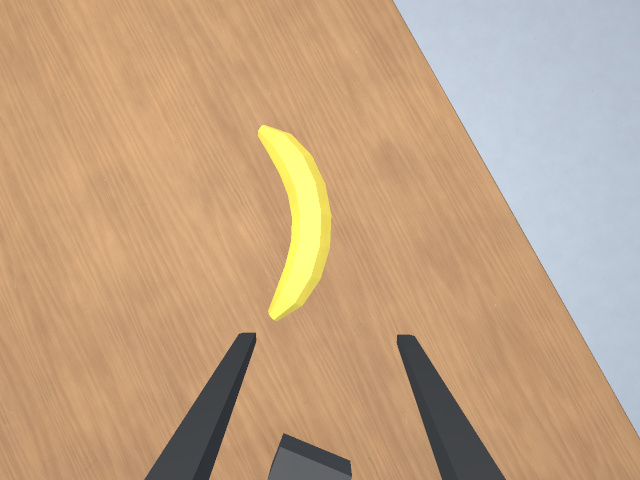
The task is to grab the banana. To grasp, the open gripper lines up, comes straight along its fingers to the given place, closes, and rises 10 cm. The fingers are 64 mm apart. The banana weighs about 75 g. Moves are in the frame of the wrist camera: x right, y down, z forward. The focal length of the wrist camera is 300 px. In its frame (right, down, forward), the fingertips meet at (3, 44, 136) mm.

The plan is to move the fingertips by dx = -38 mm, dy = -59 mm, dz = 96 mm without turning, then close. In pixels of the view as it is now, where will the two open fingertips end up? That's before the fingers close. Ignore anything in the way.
(232, 220) and (315, 221)

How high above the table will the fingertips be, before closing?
17 mm

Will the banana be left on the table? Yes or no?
Yes
